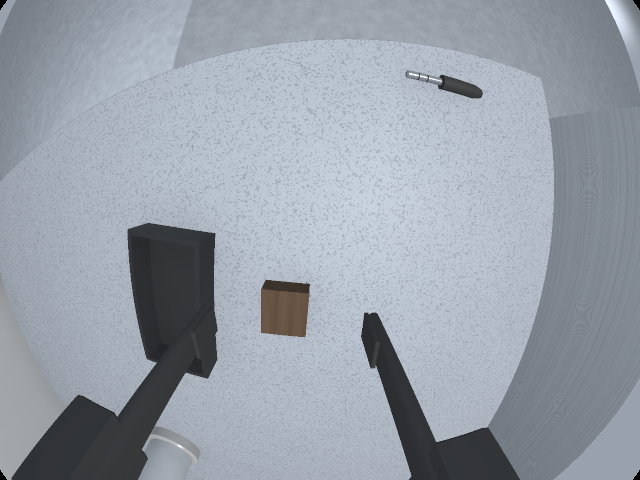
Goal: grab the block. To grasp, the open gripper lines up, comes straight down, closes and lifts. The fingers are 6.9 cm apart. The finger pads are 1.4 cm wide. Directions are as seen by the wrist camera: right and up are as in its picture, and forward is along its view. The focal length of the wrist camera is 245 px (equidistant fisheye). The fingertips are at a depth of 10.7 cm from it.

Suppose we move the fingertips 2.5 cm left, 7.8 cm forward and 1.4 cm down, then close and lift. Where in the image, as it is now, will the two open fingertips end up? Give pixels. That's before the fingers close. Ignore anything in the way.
[228, 303] and [313, 308]

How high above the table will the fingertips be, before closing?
0.5 cm

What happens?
It's held firmly, and lifts cleanly.

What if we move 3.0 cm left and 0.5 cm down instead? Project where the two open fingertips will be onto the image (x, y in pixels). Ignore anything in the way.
[167, 321] and [297, 335]

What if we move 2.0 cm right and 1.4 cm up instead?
[255, 292] and [405, 294]

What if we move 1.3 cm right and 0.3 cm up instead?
[240, 315] and [389, 318]

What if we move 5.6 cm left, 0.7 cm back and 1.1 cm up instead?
[120, 289] and [235, 304]
